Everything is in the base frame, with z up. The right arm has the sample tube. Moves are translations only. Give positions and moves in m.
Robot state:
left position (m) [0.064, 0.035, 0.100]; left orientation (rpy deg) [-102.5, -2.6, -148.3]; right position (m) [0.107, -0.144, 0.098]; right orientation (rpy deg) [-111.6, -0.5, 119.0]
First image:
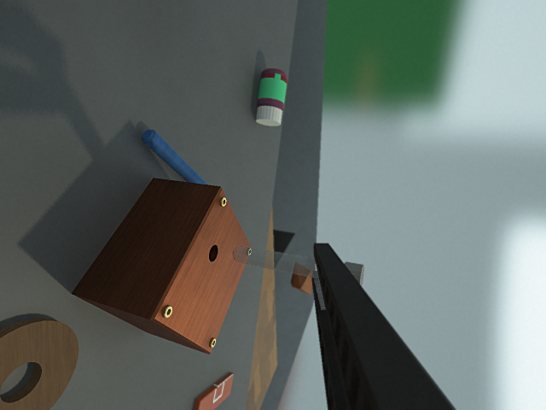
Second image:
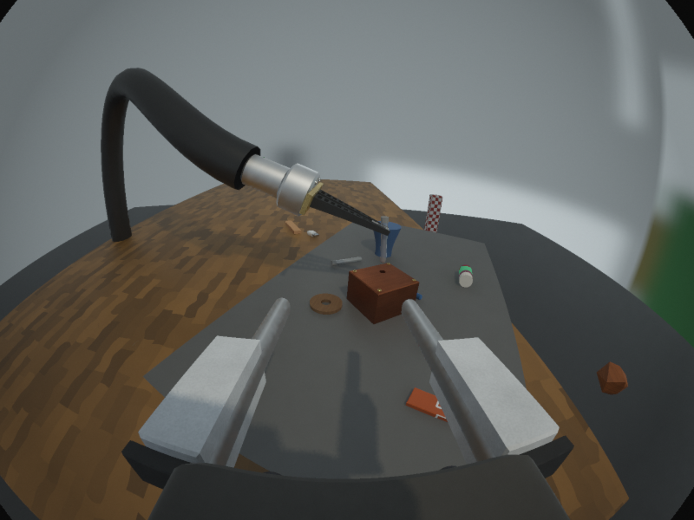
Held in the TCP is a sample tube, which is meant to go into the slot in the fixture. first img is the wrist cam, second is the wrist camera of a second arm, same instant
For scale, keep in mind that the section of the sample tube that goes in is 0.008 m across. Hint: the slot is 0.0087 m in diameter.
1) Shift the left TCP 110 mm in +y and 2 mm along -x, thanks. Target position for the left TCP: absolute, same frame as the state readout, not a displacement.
[0.062, 0.145, 0.100]
